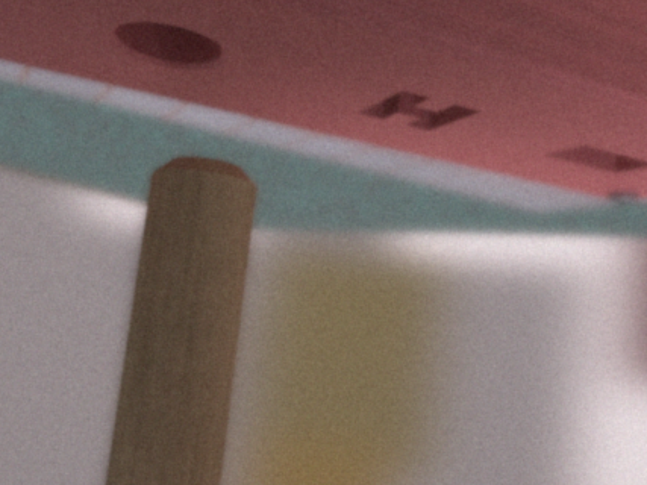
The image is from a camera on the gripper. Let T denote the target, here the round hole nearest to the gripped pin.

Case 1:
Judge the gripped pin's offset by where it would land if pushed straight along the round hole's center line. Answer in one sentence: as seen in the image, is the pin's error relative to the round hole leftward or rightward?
Its error is rightward.
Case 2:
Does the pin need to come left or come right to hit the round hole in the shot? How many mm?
Left, 4.6 mm
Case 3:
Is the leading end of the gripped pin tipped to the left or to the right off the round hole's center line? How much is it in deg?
0°
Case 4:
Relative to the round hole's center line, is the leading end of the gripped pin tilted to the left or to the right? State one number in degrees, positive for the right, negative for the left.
0
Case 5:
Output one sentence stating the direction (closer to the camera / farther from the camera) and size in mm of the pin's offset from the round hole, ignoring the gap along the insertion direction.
The pin is 1.2 mm closer to the camera.
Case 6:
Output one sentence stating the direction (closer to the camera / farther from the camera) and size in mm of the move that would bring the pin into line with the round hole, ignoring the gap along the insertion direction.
Move it 1.2 mm farther from the camera.
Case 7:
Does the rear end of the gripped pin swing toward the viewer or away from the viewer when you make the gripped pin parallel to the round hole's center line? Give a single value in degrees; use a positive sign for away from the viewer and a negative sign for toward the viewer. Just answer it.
0
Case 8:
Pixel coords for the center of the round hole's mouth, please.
[168, 48]
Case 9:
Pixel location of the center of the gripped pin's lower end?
[207, 165]
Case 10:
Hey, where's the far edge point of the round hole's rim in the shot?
[168, 65]
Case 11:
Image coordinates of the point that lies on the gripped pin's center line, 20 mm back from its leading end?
[174, 407]
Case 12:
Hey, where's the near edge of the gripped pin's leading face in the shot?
[209, 157]
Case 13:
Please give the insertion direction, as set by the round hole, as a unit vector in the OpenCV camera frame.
[0.11, -0.98, 0.17]
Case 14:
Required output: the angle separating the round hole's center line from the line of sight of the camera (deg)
69°
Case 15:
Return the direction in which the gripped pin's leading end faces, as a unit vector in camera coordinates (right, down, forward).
[0.11, -0.98, 0.17]
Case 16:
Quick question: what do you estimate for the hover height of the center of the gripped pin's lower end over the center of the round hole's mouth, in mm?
10.1 mm
